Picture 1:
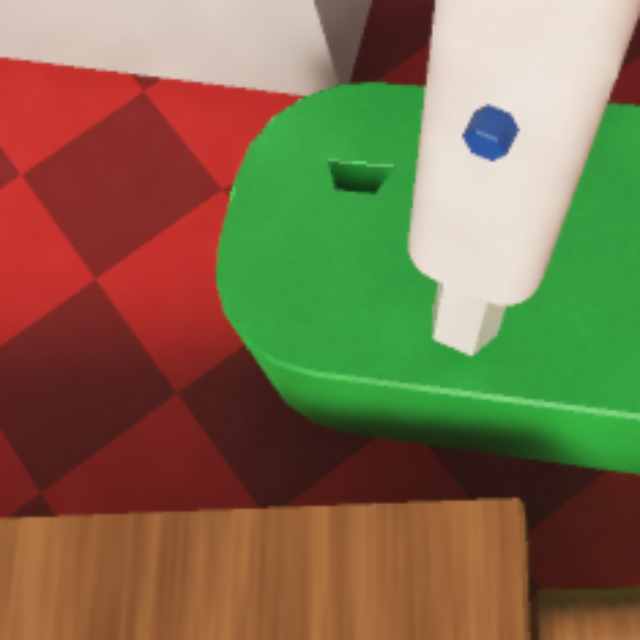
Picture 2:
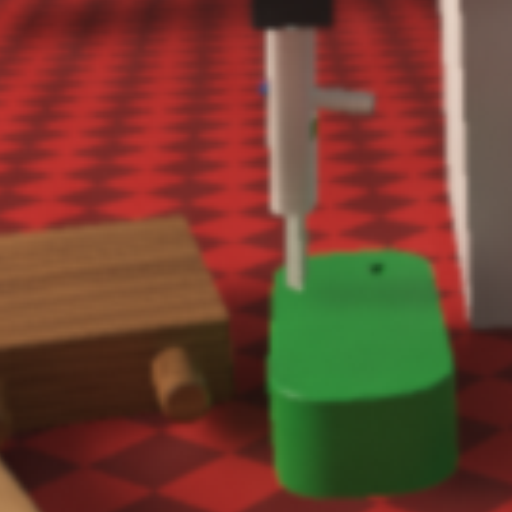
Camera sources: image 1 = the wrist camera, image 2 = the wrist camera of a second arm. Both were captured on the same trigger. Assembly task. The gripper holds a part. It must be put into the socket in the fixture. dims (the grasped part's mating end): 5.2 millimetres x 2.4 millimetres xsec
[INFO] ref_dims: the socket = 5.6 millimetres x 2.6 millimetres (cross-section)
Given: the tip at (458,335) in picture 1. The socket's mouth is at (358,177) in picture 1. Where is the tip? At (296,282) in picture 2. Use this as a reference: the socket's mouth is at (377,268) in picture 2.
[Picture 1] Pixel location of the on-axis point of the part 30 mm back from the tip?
(511,112)

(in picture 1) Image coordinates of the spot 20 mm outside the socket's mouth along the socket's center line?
(310,29)

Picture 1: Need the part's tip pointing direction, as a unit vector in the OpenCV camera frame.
[-0.06, 0.38, 0.92]

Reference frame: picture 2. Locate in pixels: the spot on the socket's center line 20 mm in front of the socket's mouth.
(371,155)

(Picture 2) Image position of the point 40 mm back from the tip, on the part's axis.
(291,53)

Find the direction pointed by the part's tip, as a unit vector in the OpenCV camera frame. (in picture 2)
[-0.05, 0.89, 0.45]

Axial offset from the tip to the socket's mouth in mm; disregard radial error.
2 mm

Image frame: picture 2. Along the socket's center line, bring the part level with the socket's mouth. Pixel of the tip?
(297,294)

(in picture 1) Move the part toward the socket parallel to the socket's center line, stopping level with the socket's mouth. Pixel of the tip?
(461,345)

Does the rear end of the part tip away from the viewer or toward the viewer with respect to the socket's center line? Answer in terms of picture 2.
Toward

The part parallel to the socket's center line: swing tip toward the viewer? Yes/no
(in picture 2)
Yes

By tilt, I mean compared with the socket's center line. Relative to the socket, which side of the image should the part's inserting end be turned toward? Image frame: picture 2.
Right

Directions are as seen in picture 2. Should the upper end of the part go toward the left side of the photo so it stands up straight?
Yes

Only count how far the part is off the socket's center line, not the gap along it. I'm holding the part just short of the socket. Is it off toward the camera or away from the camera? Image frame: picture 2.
It's off toward the camera.

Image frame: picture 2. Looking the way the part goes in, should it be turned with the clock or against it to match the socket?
Against it

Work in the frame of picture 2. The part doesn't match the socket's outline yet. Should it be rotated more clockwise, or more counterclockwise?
It should be rotated more counterclockwise.

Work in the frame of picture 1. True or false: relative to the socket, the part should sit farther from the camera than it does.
True

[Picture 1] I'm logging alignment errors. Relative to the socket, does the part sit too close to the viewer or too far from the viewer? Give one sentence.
It sits too close to the viewer.
